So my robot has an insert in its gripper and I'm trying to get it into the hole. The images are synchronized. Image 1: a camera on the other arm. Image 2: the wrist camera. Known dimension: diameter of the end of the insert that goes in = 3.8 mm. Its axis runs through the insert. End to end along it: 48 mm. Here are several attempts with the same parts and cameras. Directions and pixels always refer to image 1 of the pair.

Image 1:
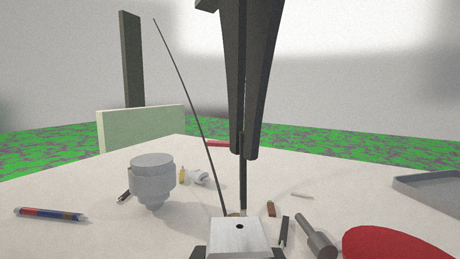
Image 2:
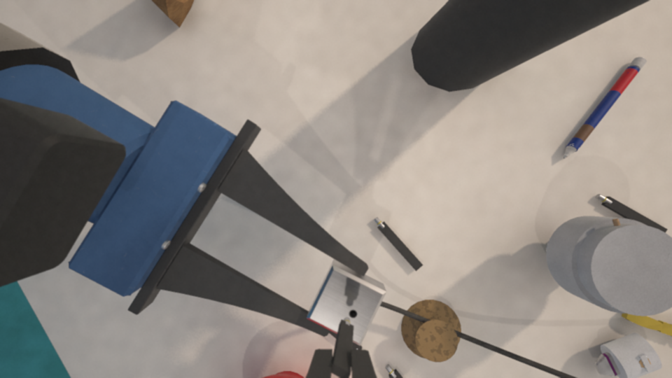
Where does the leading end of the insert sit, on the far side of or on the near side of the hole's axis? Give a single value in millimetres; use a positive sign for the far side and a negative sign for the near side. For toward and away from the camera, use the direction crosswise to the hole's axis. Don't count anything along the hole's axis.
-2.8

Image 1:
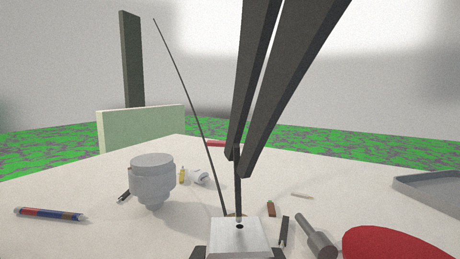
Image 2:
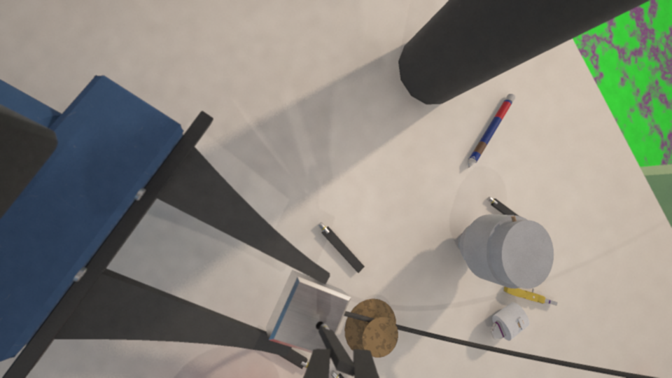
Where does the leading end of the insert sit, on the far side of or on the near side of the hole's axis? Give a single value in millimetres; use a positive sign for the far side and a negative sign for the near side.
1.1

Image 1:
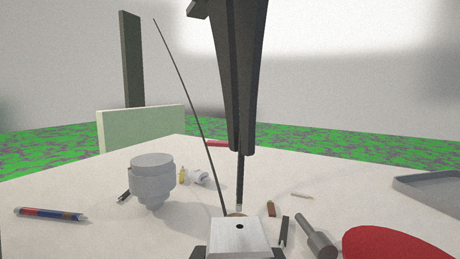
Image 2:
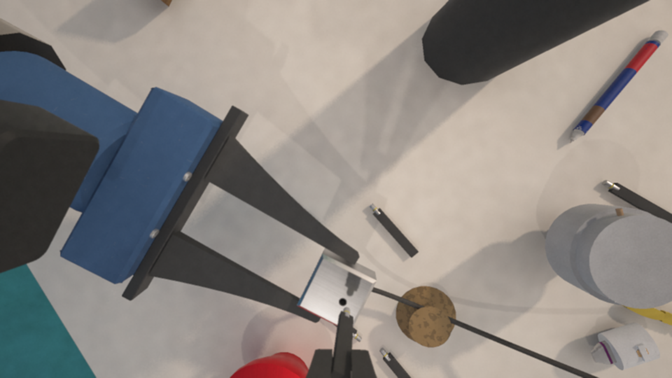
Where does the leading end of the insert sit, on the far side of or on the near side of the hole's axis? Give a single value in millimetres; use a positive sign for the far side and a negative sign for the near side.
2.3

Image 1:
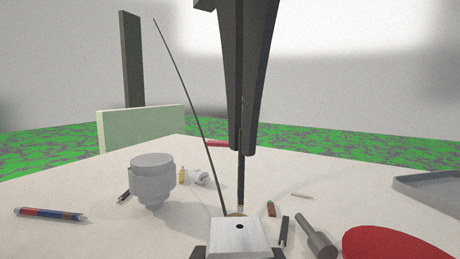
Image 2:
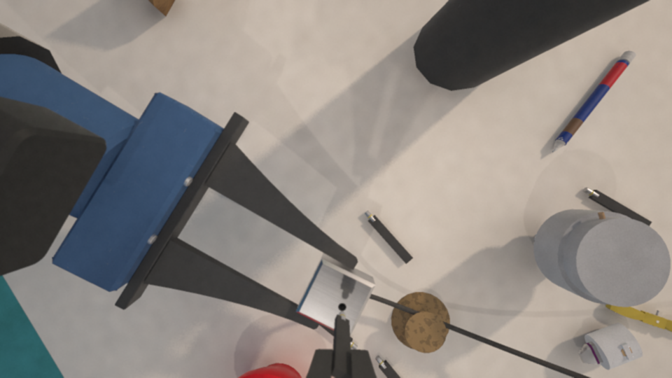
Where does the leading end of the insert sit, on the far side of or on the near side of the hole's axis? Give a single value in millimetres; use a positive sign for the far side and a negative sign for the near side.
0.0

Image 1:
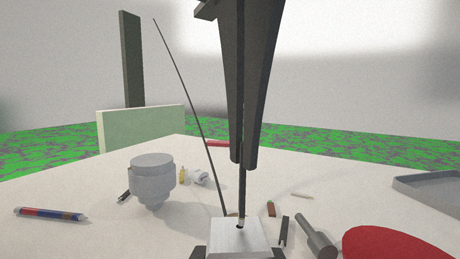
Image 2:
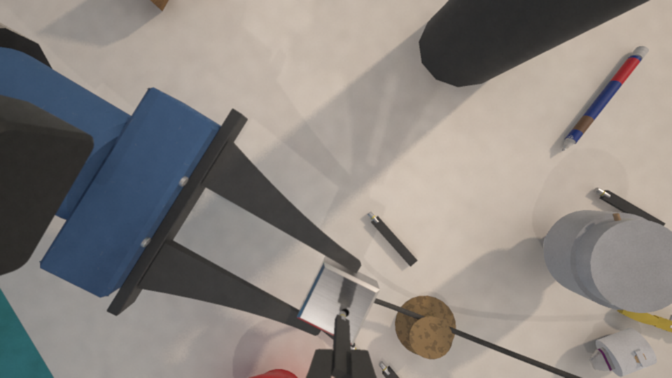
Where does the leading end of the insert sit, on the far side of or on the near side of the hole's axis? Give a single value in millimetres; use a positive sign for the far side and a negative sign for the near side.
-1.3
